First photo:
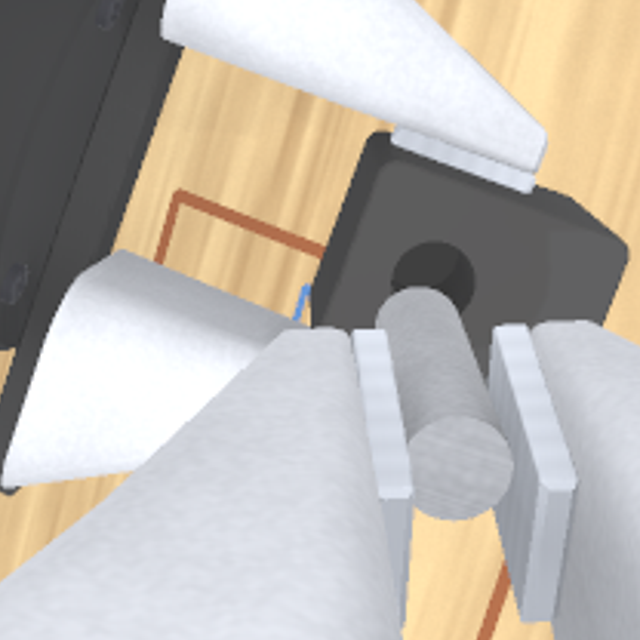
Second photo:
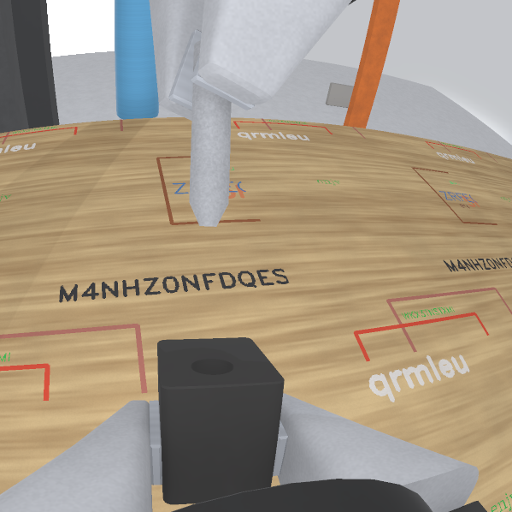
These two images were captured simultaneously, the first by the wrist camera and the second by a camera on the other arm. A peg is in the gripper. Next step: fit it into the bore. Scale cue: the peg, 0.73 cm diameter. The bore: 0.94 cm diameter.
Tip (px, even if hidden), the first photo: (413, 313)
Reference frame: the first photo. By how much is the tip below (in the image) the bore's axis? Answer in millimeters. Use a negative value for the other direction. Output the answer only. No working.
-4.0
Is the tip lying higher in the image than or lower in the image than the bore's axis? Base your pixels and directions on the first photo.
Higher
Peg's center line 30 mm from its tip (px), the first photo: (447, 435)
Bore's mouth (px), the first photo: (433, 282)
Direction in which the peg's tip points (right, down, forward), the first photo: [-0.02, -0.06, 1.00]
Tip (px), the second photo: (208, 226)
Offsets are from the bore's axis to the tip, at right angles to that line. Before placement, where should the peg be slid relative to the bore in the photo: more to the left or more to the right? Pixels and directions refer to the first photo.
It should be slid more to the right.
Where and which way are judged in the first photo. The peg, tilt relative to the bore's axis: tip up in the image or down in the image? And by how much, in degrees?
Up, 2 deg
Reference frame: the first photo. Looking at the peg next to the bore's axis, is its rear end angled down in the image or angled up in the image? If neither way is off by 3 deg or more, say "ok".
ok
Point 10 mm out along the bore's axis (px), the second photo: (213, 322)
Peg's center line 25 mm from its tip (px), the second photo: (211, 97)
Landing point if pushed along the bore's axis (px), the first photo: (392, 248)
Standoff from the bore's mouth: 29.9 mm
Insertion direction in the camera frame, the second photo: [0.00, 0.98, 0.22]
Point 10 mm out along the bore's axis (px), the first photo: (442, 303)
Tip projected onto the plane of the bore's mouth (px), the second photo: (206, 377)
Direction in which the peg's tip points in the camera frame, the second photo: [-0.03, 0.98, 0.20]
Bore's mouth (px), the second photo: (212, 366)
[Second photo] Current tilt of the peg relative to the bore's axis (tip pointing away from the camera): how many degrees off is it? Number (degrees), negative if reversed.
-1
